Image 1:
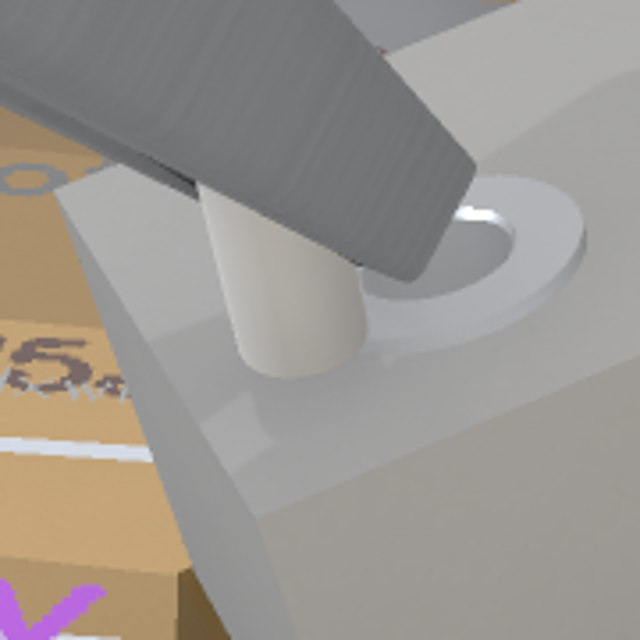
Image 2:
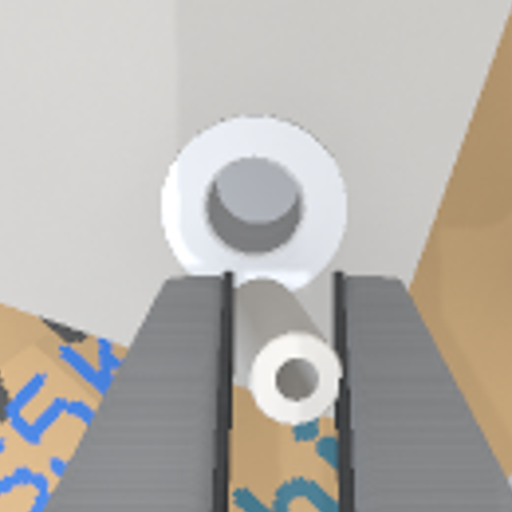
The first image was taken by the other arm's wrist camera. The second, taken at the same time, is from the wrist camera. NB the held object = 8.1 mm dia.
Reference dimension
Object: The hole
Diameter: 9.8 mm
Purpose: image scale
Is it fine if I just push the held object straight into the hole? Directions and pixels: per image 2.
Not yet. Tilt the held object's tail end 9° left, pivoting on its leading end. Shift the held object 0.7 mm left and 11.2 mm up in the image. Then guide it straight in.
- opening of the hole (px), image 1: [434, 253]
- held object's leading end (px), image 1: [303, 334]
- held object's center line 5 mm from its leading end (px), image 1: [288, 270]
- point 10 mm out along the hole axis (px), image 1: [395, 115]
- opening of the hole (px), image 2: [254, 208]
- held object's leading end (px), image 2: [261, 316]
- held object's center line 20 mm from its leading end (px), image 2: [292, 370]
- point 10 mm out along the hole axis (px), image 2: [252, 223]
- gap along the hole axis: 0.8 mm
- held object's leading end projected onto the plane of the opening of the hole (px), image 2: [261, 315]
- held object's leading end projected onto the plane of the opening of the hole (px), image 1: [306, 345]

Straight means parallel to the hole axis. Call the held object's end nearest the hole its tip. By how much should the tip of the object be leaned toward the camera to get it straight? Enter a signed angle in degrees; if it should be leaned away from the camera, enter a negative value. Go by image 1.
8°

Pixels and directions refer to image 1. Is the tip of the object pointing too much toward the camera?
No

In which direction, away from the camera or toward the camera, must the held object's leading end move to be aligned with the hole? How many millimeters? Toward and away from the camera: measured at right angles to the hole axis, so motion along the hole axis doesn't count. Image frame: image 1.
away, 6.4 mm

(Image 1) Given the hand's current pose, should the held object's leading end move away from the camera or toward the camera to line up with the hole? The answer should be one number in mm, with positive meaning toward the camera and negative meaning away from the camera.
-6.4
